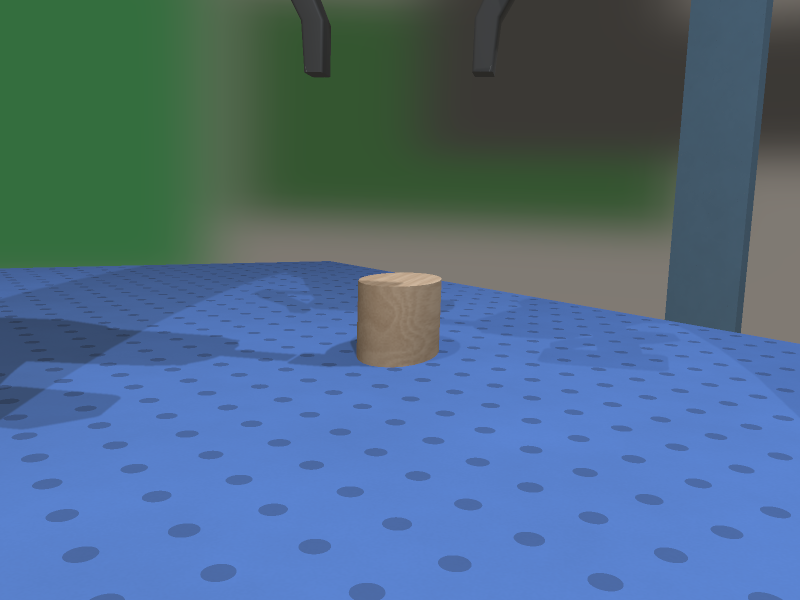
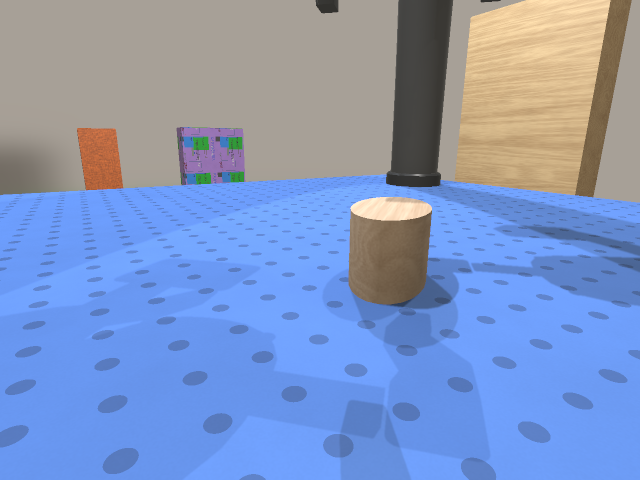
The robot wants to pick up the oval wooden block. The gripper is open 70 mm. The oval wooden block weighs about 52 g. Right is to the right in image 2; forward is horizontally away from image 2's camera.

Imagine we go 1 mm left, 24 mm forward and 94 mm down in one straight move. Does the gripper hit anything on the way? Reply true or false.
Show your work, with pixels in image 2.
Path of the gripper's tip: (406, 3) to (386, 187)
Height above the table: 137 mm to 43 mm
Nothing is in the way.
Answer: false
